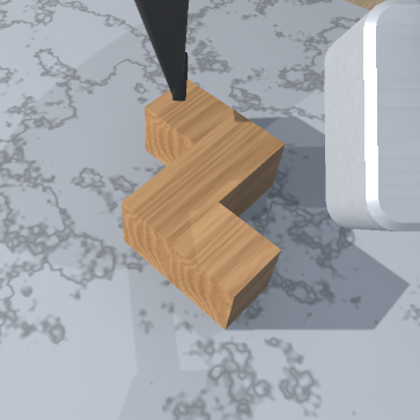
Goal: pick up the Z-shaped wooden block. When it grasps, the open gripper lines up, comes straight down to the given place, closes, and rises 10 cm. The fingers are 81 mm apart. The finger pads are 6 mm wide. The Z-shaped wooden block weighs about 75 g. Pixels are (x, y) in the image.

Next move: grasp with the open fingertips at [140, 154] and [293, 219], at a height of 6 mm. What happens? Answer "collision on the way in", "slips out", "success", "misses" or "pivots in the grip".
success
